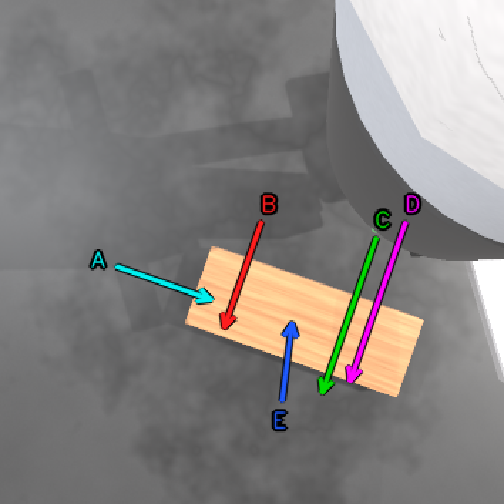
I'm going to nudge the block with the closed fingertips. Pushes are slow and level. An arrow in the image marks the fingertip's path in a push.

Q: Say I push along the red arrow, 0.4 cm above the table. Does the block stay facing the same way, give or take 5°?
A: No.
